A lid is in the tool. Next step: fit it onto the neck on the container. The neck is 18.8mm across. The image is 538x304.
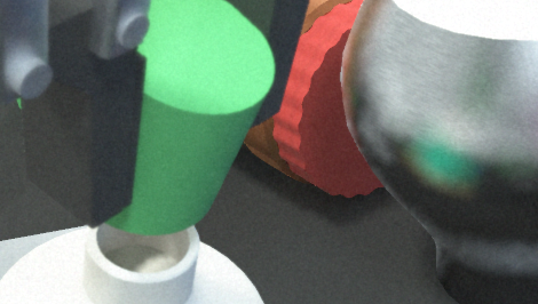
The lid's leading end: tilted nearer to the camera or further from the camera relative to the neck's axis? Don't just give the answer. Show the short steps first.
Leading end at x=138, y=172
20 mm back along its center line: x=172, y=90
If it were straight, that would be at x=149, y=78
The difference has a component of 6.8 px nearer to the camera
At about 4.41 px/mm, that's 6.8 / 4.41 = 1.5 mm
Its tail end leans asin(1.5 / 20) = 4° that way, so its leading end points further from the camera
=> Further
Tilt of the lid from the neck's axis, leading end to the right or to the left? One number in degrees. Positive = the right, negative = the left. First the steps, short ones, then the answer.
Leading end at x=138, y=172
20 mm back along its center line: x=172, y=90
If it were straight, that would be at x=149, y=78
The difference has a component of 24.2 px to the right
At about 6.95 px/mm, that's 24.2 / 6.95 = 3.5 mm
Its tail end leans asin(3.5 / 20) = 10° that way, so its leading end points to the left
=> -10
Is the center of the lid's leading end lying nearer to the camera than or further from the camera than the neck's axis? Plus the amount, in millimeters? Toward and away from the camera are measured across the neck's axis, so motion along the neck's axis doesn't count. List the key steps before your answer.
Leading end at x=138, y=172, neck at x=143, y=238
Gap along the axis ≈ 13.9 mm
Pushed straight on, it lands at x=132, y=230
Its miss has a component of 7.3 px further from the camera
Scale that way ≈ 4.38 px/mm
Offset = 7.3 / 4.38 = 1.7 mm
=> 1.7 mm further
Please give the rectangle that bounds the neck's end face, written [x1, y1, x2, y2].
[85, 198, 199, 281]
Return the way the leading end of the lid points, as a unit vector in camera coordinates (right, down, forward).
[-0.44, 0.56, 0.70]
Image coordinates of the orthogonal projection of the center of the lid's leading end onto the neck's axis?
x=150, y=181
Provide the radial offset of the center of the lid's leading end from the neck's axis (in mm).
2.6
